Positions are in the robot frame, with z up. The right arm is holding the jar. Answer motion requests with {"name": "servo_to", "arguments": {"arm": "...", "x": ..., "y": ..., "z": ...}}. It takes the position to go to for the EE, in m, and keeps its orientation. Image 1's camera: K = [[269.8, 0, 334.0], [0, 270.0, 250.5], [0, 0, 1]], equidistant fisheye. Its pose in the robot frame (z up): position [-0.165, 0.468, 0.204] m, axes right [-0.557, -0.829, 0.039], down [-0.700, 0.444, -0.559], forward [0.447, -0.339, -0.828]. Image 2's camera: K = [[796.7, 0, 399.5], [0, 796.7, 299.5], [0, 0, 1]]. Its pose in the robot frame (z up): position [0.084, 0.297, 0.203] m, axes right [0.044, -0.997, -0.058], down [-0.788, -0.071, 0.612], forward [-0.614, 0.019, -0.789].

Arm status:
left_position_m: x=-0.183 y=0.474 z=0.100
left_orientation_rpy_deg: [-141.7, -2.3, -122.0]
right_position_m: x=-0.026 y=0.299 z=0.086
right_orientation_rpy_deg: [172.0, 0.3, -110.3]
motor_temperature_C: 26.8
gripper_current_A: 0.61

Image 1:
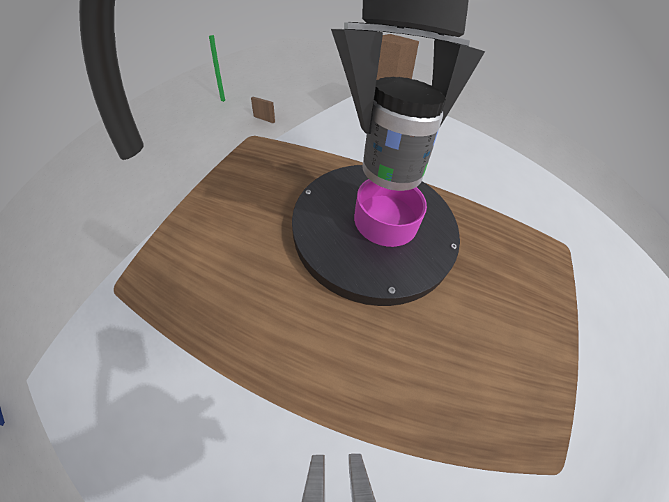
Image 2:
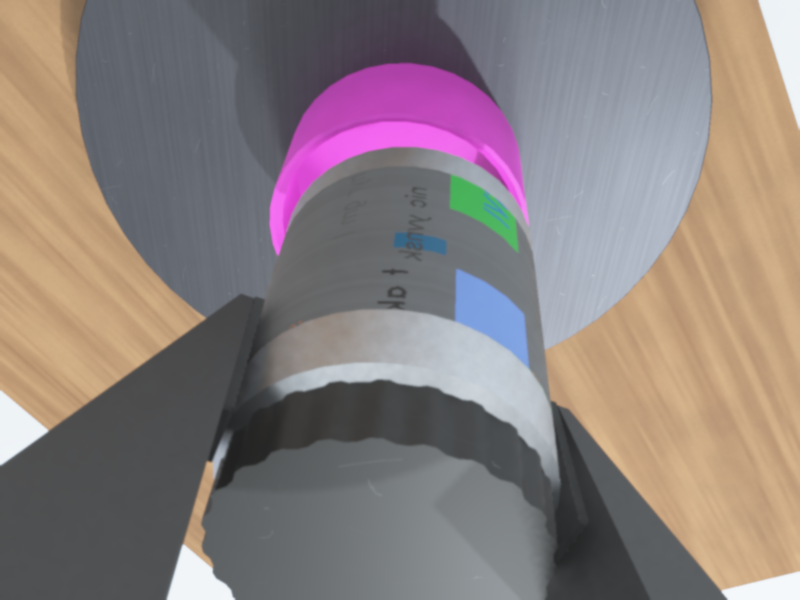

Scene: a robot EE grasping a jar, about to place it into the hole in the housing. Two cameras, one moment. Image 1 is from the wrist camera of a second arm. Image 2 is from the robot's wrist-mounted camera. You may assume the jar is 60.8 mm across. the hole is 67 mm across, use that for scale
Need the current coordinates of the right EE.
x=-0.026 y=0.299 z=0.086
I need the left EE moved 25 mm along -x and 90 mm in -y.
{"name": "servo_to", "arguments": {"arm": "left", "x": -0.208, "y": 0.384, "z": 0.100}}
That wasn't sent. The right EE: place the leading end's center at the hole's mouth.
{"name": "servo_to", "arguments": {"arm": "right", "x": -0.038, "y": 0.303, "z": 0.059}}
